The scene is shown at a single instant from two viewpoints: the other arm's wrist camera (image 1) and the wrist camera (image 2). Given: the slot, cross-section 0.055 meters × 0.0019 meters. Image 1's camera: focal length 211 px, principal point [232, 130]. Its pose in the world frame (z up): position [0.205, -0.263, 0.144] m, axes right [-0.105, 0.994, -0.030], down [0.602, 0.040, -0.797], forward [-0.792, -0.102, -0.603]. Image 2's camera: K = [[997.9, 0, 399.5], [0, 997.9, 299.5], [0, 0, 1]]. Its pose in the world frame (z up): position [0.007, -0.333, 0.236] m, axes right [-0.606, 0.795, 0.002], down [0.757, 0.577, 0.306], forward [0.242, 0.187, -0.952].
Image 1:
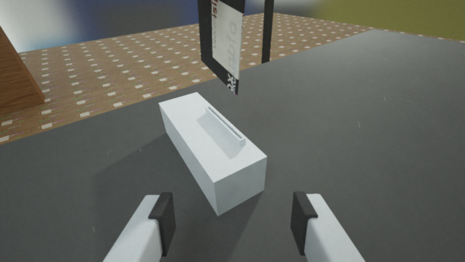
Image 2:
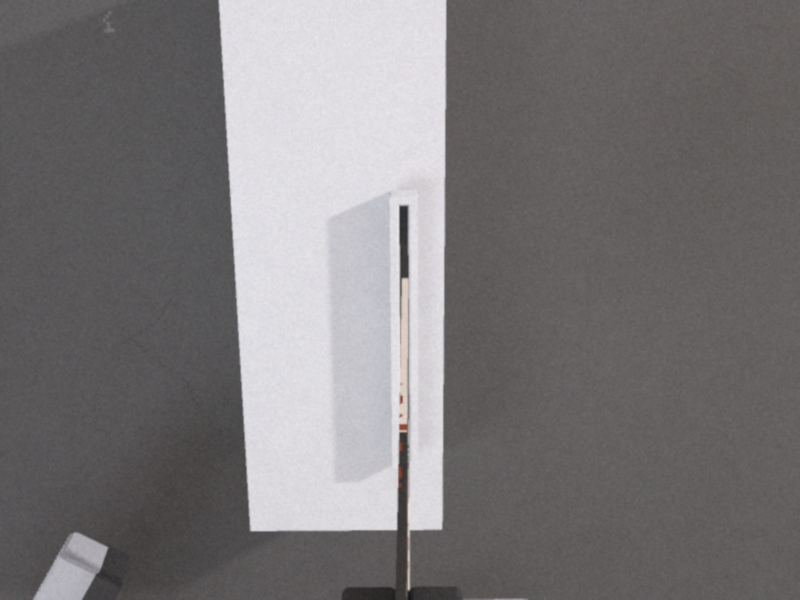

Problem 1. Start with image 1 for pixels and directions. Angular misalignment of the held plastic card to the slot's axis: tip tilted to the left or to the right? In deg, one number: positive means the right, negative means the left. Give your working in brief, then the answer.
Tip at [217, 76]
30 mm back along its center line: [217, 35]
If it were straight, that would be at [214, 32]
The difference has a component of 3.0 px to the right
At about 1.54 px/mm, that's 3.0 / 1.54 = 1.9 mm
Its back end leans asin(1.9 / 30) = 4° that way, so its tip points to the left
So: -4
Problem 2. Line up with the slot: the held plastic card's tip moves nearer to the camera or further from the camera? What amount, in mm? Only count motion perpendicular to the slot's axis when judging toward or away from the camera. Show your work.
Image 1: tip at [217, 76], slot at [223, 120]
Image 2: tip at [406, 390], slot at [404, 338]
Let g be the gap along the axis, d the offset away from image 1's camera, and s the offset to the right in image 1
s ≈ -1.9 mm
In image 1 it looks 33.1 mm out along the axis: 0.83 g + 0.56 d = 33.1
In image 2 it looks 8.7 mm out along the axis: 0.34 g - 0.83 d + 0.44 s = 8.7
Solving: g = 37.3 mm, d = 3.8 mm
So: Nearer, 3.8 mm
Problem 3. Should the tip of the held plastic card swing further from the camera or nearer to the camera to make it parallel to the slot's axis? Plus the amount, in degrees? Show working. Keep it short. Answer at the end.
If it were straight, the held plastic card would be seen about 68° from end-on
It's seen about 59° from end-on
Its back end leans 68 - 59 = 9° nearer to the camera, so its tip points further from the camera
So: Nearer, 9°
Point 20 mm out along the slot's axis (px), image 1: [221, 99]
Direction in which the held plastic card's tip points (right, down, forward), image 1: [-0.05, 0.70, 0.72]
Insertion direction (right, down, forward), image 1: [0.03, 0.80, 0.60]
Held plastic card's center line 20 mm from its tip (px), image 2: [405, 463]
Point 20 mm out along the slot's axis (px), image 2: [405, 375]
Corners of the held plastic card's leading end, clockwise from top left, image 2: [402, 250], [408, 250], [409, 511], [404, 511]
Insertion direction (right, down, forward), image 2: [0.00, -0.31, 0.95]
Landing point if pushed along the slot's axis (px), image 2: [405, 317]
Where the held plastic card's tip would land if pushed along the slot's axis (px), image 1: [220, 118]
